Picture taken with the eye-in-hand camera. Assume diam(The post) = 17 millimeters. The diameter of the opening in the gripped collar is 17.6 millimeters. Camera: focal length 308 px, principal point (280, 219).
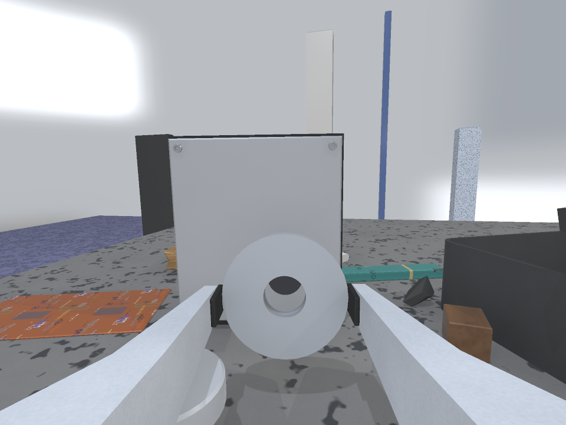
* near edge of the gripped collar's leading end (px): (284, 232)
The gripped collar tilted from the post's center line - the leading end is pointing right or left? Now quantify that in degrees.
right, 2°
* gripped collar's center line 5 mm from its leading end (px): (284, 295)
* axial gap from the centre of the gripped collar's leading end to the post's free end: 17.5 mm
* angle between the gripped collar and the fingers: 7°
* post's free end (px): (285, 278)
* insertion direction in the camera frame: [0.01, -0.15, 0.99]
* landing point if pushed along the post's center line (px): (284, 278)
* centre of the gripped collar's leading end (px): (285, 291)
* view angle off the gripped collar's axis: 15°
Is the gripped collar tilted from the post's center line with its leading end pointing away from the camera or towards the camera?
away
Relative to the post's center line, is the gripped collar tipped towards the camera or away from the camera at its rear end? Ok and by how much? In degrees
towards, 6°
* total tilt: 7°
